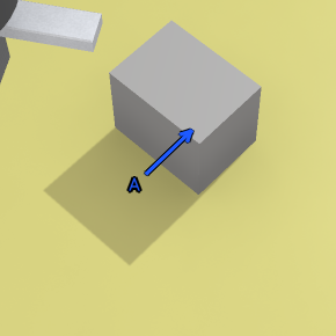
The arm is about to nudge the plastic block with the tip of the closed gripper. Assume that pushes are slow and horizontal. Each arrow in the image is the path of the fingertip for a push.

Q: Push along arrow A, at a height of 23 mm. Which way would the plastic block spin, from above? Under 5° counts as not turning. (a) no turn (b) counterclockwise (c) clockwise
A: b
